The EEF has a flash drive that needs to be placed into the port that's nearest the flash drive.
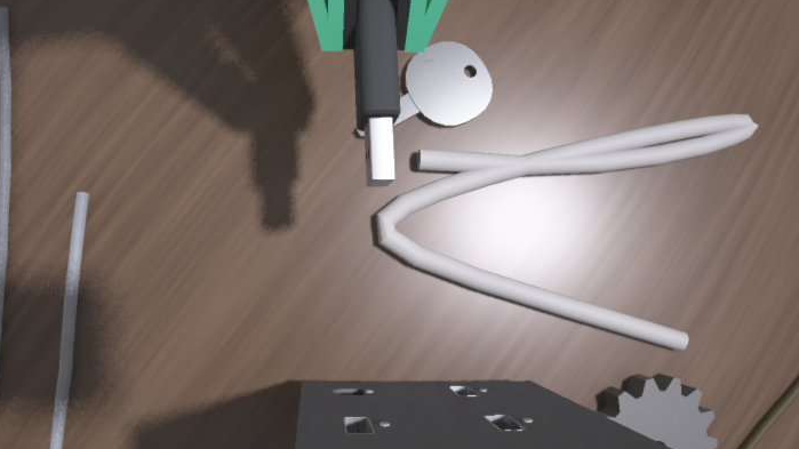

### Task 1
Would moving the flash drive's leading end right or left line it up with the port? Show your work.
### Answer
Tip at [380, 183], port at [358, 425]
Gap along the axis ≈ 46.9 mm
Pushed straight in, it lands at [375, 424]
Its miss has a component of 17.1 px right
Scale that way ≈ 5.15 px/mm
Offset = 17.1 / 5.15 = 3.3 mm
So: Left

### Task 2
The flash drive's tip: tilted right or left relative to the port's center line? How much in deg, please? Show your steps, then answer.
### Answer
Tip at [380, 183]
30 mm back along its center line: [373, 36]
If it were straight, that would be at [381, 39]
The difference has a component of 7.8 px left
At about 4.96 px/mm, that's 7.8 / 4.96 = 1.6 mm
Its tail end leans asin(1.6 / 30) = 3° that way, so its tip points right
So: 3° right

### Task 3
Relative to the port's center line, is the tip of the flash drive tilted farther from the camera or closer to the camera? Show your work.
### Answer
If it were straight, the flash drive would be seen about 98° from end-on
It's seen about 96° from end-on
Its tail end leans 98 - 96 = 2° closer to the camera, so its tip points farther from the camera
So: Farther

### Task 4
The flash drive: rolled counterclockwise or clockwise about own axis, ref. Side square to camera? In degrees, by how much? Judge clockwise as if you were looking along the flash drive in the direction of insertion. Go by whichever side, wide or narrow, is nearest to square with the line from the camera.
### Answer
6° counterclockwise
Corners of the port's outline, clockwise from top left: [344, 417], [367, 417], [373, 433], [347, 433]
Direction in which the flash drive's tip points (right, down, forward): [0.04, 1.00, 0.00]
